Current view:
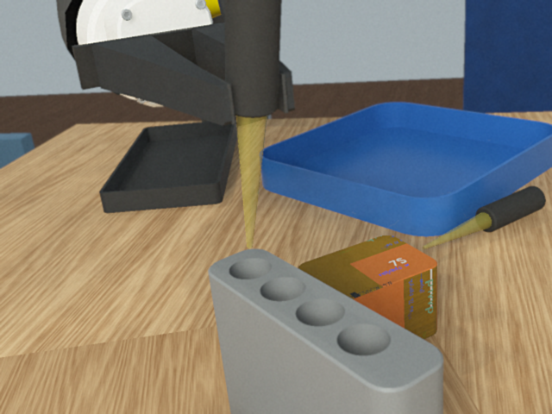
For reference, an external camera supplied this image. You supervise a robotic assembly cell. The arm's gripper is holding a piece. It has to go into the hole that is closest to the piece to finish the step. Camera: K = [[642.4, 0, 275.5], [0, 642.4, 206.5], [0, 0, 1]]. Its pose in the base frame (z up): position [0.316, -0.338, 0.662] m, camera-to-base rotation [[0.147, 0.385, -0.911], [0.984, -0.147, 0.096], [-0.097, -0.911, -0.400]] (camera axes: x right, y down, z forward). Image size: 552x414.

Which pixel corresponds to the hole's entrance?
(250, 268)

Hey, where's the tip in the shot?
(249, 246)

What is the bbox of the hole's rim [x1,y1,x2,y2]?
[228, 258, 271, 279]

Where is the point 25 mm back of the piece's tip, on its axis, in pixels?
(250, 187)

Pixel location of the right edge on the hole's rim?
(271, 265)

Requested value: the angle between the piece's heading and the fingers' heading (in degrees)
98.3 deg

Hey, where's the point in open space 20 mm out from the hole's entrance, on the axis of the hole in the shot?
(244, 220)

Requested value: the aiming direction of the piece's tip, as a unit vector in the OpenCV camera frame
[-0.03, 0.86, 0.51]

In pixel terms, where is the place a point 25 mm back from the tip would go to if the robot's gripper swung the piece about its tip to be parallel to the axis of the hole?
(241, 184)

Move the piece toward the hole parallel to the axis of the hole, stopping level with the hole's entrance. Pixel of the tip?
(252, 269)

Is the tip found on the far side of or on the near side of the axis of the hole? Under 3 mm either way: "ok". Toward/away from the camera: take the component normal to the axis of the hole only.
ok

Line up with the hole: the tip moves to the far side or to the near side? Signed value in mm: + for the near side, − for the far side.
-0.9

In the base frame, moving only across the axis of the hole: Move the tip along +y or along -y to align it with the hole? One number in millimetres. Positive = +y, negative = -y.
-0.8

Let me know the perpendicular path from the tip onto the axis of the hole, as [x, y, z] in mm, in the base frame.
[-0.9, -0.8, 0.0]

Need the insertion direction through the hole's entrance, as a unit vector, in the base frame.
[0.00, 0.00, -1.00]

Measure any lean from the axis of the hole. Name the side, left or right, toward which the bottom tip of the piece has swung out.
left

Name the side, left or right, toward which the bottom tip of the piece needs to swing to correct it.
right

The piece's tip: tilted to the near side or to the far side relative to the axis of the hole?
far side

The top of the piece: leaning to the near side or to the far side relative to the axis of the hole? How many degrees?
near side, 7.5 deg

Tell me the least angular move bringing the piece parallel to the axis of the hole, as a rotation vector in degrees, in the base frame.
[6, -8, 0]
